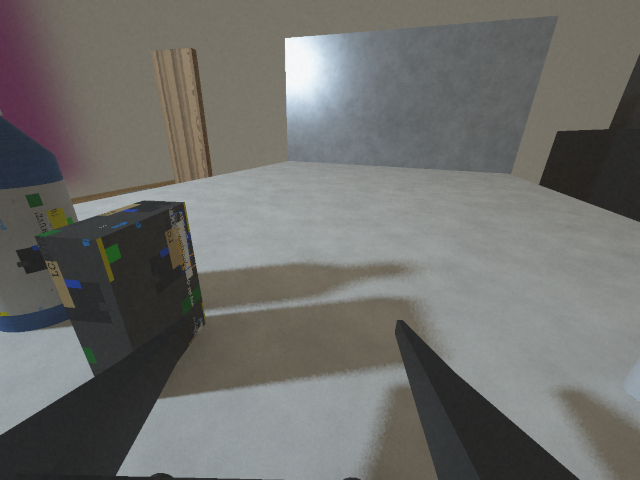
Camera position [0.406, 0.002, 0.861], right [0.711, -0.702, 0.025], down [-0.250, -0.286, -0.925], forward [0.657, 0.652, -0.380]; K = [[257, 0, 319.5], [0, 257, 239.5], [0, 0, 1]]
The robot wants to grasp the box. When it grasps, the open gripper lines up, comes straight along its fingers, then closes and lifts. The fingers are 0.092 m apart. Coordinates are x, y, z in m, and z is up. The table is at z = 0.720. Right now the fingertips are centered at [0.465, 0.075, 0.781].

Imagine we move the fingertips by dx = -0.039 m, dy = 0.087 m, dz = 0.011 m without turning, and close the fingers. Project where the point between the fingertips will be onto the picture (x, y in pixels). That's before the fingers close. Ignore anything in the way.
[142, 262]

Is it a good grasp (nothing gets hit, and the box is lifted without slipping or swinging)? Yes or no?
Yes

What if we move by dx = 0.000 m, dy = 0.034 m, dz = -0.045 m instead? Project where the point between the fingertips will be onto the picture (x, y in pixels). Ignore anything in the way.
[260, 355]

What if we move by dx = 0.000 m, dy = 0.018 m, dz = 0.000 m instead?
[272, 305]

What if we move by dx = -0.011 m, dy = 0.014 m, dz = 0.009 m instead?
[256, 301]

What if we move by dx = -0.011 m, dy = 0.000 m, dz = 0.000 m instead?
[275, 335]
